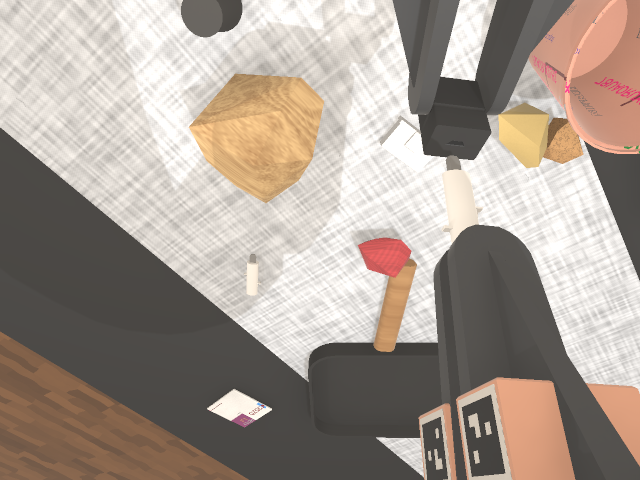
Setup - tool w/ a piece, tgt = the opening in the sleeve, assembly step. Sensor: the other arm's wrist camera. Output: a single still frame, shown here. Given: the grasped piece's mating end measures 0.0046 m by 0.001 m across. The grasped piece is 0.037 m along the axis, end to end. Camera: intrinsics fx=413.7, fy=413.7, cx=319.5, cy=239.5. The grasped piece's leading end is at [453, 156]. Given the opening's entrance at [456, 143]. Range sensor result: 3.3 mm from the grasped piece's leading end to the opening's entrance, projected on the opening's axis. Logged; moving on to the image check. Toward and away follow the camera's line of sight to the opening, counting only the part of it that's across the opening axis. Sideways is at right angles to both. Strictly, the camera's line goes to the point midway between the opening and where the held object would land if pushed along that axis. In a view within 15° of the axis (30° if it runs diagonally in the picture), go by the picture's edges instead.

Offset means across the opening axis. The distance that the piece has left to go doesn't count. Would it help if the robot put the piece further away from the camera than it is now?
No
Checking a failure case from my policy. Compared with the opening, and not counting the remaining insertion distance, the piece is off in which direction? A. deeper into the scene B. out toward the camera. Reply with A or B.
A
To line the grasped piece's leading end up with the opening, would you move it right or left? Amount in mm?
2 mm right
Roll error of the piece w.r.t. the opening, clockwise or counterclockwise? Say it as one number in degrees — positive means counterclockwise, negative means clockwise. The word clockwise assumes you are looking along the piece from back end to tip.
-0.6
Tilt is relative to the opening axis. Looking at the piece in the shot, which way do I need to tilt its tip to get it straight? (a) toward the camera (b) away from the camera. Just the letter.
b
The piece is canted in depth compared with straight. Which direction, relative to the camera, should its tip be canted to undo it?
Away from the camera
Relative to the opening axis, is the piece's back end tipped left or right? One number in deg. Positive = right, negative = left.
-1.4
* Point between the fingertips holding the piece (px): [475, 239]
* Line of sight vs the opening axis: 46.7°
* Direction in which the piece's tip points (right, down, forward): [0.03, -0.87, 0.48]
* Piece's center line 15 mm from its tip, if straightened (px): [460, 195]
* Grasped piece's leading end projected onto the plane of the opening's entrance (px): [451, 148]
